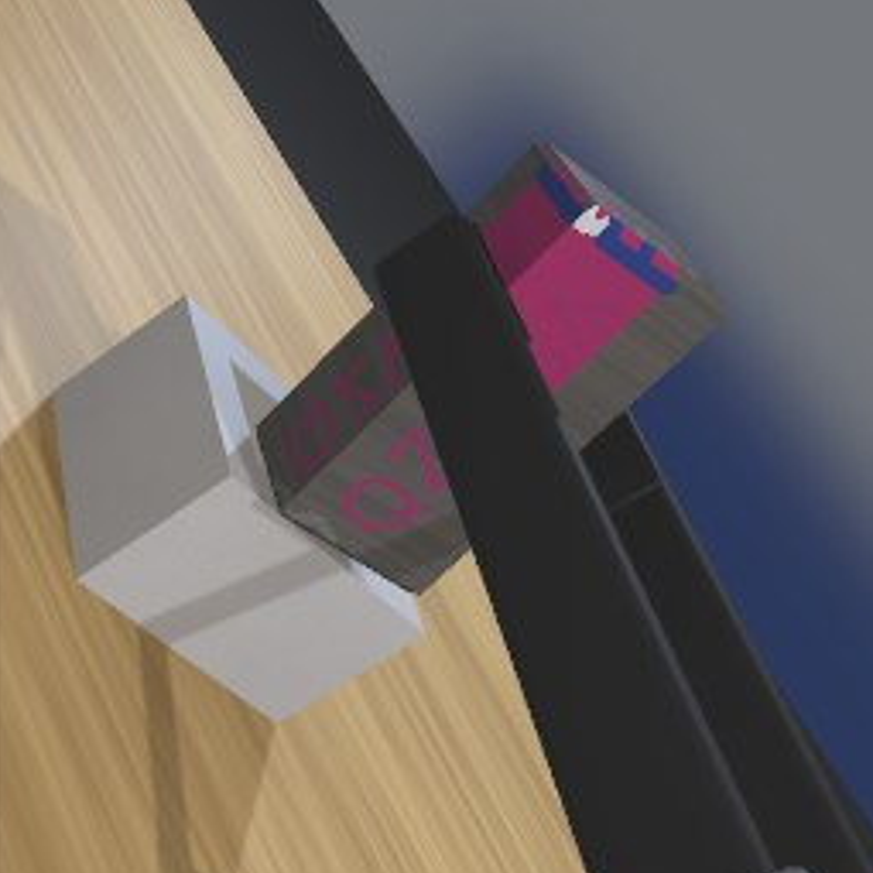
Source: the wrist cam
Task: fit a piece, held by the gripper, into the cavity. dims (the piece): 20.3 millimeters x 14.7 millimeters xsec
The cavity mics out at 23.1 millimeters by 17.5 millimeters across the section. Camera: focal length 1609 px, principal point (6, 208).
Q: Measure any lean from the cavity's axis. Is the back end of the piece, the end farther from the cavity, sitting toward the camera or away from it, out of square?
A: Toward the camera

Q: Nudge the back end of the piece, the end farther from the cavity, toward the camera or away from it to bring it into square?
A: Away from it

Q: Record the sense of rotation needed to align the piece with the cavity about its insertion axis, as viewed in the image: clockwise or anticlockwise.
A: anticlockwise

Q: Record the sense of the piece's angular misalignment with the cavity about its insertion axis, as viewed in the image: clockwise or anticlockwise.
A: clockwise

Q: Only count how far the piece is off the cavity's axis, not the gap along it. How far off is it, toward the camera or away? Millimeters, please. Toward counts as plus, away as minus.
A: +10 mm

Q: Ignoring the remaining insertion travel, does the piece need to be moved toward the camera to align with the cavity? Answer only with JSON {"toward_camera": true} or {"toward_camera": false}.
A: {"toward_camera": false}
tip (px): (330, 515)
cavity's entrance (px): (303, 460)
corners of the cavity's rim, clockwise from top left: (229, 359), (342, 458), (378, 563), (258, 463)
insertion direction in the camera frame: [-0.73, 0.58, 0.35]
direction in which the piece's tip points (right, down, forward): [-0.60, 0.72, 0.36]
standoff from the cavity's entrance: 2 mm
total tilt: 11°
